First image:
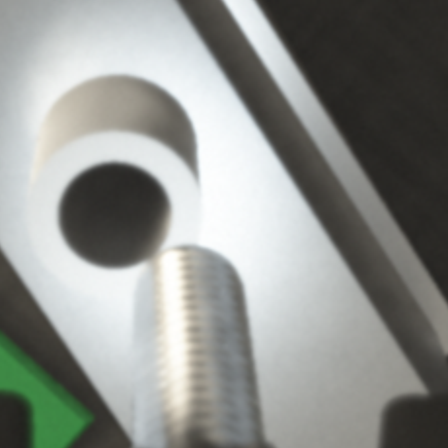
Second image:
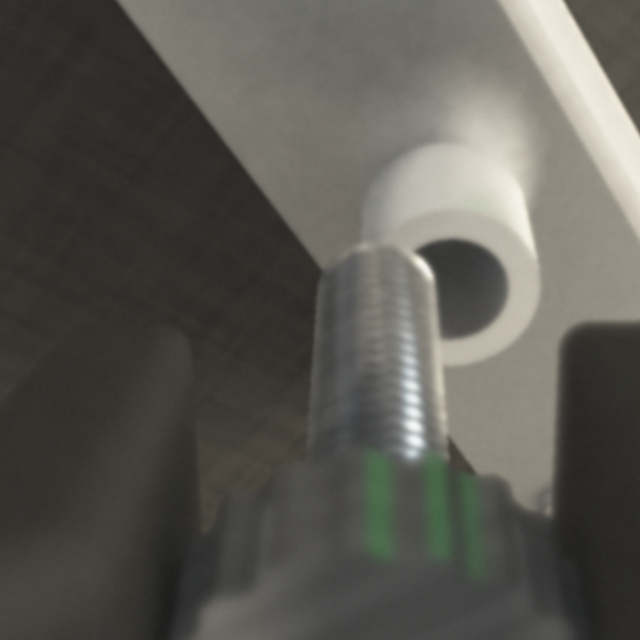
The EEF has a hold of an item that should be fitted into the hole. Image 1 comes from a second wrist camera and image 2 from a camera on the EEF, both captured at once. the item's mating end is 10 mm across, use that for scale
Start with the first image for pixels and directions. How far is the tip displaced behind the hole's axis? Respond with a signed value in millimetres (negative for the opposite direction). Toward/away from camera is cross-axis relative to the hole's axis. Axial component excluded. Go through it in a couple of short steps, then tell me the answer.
The first image: tip at [189, 294], hole at [115, 215]
The second image: tip at [377, 291], hole at [450, 290]
Let g be the gap along the axis, d the offset away from the first image's camera, and s the offset to the right in the first image
s ≈ 6.5 mm
In the first image it looks 6.3 mm out along the axis: 0.44 g + 0.9 d - 0.05 s = 6.3
In the second image it looks -0.5 mm out along the axis: 0.5 g - 0.86 d - 0.08 s = -0.5
Solving: g = 6.9 mm, d = 4.0 mm
Answer: 4.0

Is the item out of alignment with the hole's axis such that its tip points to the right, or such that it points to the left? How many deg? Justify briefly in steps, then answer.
Tip at [189, 294]
20 mm back along its center line: [198, 433]
If it were straight, that would be at [197, 432]
The difference has a component of 1.2 px to the right
At about 13.51 px/mm, that's 1.2 / 13.51 = 0.1 mm
Its back end leans asin(0.1 / 20) = 0° that way
Answer: 0°

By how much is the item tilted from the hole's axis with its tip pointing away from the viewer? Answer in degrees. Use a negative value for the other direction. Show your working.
If it were straight, the item would be seen about 29° from end-on
It's seen about 29° from end-on
Its back end leans 29 - 29 = 0°
Answer: 0
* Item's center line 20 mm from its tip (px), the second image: [377, 431]
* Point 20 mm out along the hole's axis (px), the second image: [463, 419]
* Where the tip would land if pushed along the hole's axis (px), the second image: [377, 253]
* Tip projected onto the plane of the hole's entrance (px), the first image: [186, 255]
